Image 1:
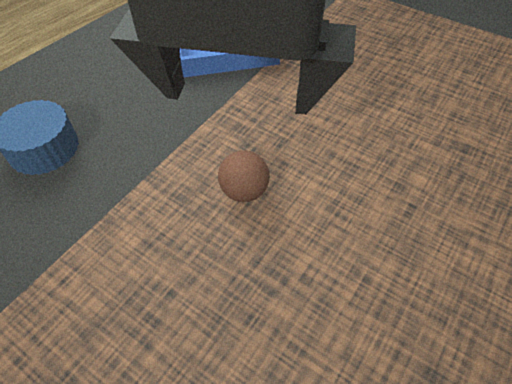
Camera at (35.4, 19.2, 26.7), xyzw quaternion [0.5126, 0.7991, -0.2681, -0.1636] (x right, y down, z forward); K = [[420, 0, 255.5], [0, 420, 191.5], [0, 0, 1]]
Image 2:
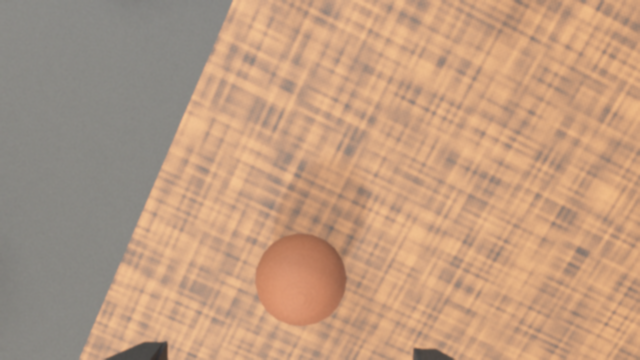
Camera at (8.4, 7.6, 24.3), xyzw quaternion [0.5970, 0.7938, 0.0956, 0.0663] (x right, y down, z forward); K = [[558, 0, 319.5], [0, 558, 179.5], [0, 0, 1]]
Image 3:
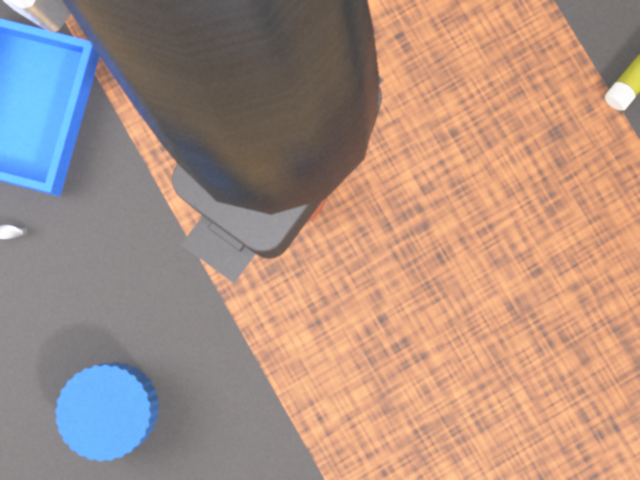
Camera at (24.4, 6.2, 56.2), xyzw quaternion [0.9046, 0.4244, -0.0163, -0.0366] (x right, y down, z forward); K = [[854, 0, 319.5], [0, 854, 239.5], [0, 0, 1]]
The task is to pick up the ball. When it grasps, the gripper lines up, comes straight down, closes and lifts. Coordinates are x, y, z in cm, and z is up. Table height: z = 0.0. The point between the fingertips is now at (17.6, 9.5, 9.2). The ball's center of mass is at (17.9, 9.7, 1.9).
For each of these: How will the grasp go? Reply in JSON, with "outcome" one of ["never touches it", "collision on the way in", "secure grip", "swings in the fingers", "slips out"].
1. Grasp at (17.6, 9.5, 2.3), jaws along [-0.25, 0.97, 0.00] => {"outcome": "secure grip"}
